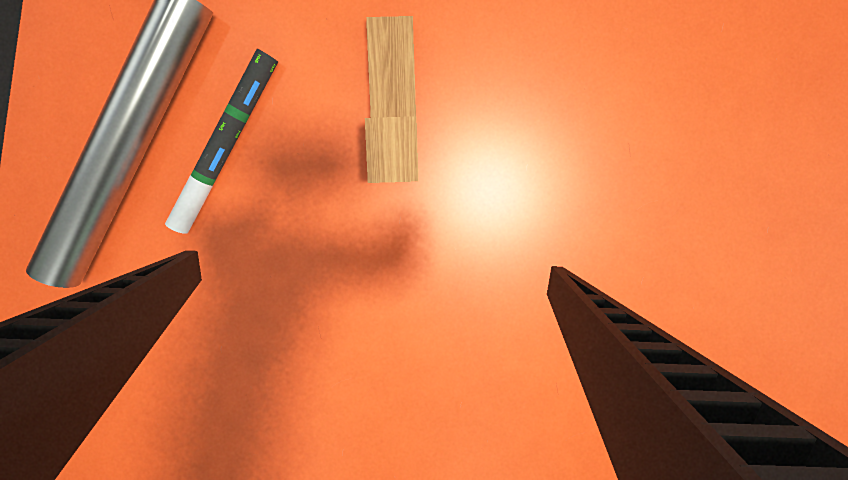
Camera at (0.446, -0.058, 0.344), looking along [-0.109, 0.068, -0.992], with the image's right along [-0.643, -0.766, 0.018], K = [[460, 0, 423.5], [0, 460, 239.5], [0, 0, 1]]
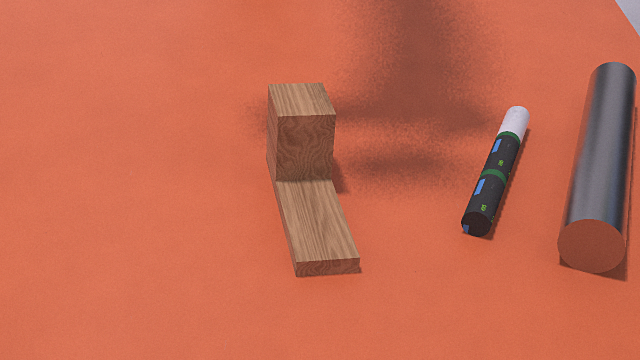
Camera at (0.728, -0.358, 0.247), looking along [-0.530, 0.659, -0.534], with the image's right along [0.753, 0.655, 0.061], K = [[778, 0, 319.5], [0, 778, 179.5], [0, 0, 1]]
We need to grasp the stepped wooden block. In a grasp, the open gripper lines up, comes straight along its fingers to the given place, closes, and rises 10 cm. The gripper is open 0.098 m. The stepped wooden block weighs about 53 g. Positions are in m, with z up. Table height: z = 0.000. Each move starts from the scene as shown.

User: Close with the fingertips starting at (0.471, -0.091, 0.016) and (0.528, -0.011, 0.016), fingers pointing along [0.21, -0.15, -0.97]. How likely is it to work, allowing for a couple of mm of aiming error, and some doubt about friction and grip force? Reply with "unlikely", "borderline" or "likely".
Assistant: likely

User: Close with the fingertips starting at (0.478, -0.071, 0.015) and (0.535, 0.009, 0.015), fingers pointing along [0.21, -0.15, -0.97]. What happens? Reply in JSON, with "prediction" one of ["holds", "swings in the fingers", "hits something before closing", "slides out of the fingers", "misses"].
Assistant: {"prediction": "hits something before closing"}

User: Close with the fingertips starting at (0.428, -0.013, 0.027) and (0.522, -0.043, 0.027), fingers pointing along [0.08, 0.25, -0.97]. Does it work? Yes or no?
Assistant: No

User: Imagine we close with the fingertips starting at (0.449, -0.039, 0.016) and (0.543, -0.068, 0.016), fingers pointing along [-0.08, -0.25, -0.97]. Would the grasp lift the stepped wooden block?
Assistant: No.

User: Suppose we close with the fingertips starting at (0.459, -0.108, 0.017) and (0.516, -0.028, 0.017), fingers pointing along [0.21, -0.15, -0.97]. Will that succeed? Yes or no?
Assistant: Yes

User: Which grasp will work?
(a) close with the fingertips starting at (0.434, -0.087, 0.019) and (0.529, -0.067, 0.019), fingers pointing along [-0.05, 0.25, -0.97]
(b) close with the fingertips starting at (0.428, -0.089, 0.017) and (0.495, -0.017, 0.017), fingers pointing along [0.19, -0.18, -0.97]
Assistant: (b)

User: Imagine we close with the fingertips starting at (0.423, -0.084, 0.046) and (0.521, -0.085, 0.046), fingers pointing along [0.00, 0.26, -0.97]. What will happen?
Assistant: It slips out as the fingers close.

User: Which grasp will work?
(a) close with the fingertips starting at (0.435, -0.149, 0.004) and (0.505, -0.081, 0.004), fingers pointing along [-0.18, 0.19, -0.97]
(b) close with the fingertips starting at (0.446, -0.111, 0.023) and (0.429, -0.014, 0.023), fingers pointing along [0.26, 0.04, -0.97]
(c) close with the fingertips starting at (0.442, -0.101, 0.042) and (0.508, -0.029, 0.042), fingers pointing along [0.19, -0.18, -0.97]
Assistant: (c)
